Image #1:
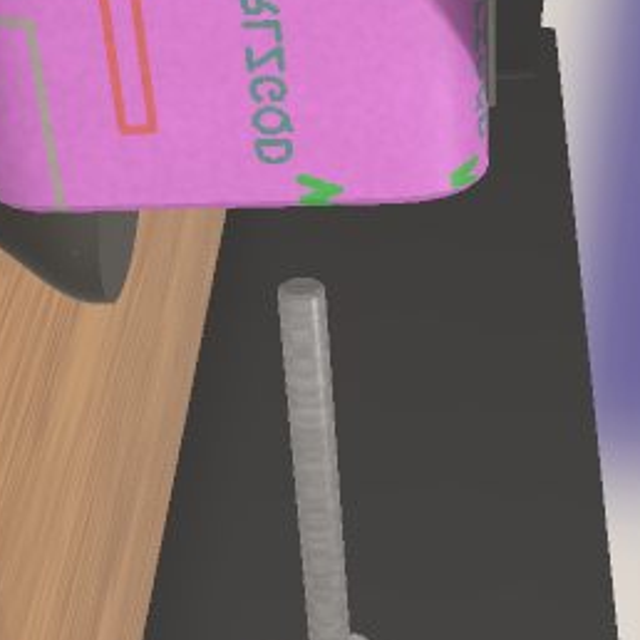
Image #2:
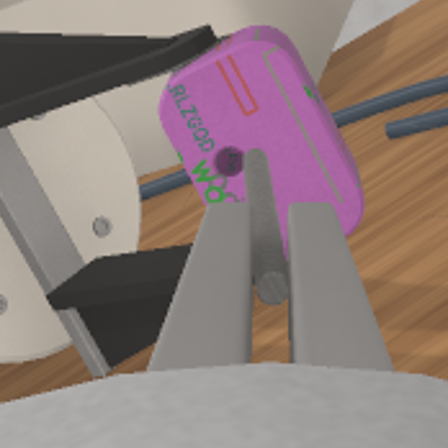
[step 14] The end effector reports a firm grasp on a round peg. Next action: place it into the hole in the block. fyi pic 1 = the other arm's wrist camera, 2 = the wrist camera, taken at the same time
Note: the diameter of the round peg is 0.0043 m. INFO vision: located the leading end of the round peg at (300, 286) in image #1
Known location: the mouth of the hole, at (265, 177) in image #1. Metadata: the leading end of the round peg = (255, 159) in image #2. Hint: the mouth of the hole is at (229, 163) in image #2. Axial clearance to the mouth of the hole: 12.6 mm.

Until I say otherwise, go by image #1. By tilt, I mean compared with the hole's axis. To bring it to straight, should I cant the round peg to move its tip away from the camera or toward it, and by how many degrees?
Tip away from the camera, 3.7°
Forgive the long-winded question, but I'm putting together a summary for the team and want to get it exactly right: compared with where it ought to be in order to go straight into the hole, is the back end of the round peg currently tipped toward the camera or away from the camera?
Away
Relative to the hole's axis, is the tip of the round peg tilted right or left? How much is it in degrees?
Right, 0.4°
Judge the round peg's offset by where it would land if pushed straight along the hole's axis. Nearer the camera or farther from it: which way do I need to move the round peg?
Nearer the camera.
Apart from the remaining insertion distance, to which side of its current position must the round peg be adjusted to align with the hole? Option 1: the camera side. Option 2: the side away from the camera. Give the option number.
1
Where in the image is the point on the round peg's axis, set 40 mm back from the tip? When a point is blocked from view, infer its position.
(328, 621)
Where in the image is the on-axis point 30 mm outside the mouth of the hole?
(295, 485)
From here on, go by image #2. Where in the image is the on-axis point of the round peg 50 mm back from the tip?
(268, 252)
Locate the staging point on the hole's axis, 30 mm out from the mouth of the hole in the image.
(220, 212)
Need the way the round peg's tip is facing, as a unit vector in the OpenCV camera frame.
[-0.05, -0.16, 0.99]
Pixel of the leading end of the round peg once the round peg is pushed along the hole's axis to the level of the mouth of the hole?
(257, 141)
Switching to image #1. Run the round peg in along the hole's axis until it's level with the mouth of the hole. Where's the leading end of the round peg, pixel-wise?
(289, 154)
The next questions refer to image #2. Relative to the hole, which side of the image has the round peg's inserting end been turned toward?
Left
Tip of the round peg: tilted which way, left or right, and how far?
3.6° to the left
